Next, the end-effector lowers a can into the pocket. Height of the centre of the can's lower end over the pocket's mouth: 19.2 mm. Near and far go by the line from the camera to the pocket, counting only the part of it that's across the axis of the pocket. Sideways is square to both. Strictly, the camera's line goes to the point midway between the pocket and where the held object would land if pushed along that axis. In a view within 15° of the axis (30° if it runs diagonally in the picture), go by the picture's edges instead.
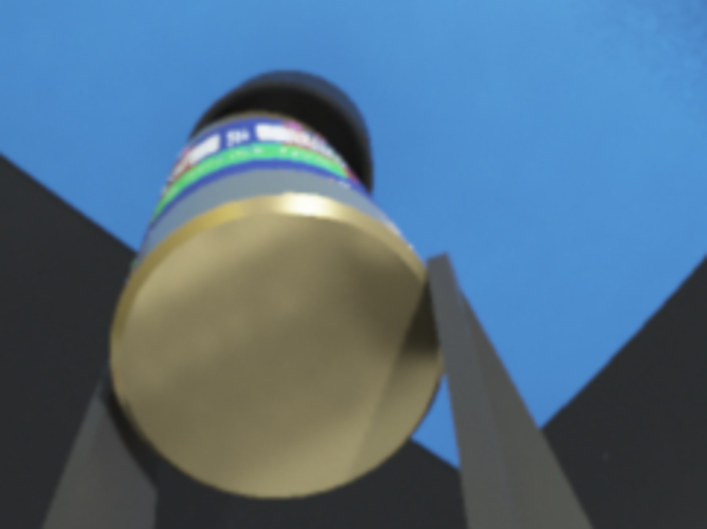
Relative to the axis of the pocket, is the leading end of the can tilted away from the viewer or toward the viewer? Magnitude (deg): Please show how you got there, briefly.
Leading end at [256, 202]
50 mm back along its center line: [264, 253]
If it were straight, that would be at [228, 260]
The difference has a component of 20.7 px toward the viewer
At about 3.84 px/mm, that's 20.7 / 3.84 = 5.4 mm
Its tail end leans asin(5.4 / 50) = 6° that way, so its leading end points away from the viewer
Final answer: 6 degrees away
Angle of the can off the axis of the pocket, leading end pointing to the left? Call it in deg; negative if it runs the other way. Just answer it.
8
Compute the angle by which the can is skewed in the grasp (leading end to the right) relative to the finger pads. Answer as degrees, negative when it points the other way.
-13
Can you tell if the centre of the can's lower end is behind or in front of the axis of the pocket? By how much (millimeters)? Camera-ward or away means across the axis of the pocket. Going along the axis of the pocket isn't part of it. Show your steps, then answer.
Leading end at [256, 202], pocket at [276, 177]
Gap along the axis ≈ 19.2 mm
Pushed straight in, it lands at [264, 186]
Its miss has a component of 13.0 px away from the viewer
Scale that way ≈ 2.88 px/mm
Offset = 13.0 / 2.88 = 4.5 mm
Final answer: 4.5 mm behind
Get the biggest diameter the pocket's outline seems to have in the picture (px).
171
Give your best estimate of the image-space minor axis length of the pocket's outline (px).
164
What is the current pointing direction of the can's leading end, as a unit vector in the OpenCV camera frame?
[-0.11, -0.35, 0.93]
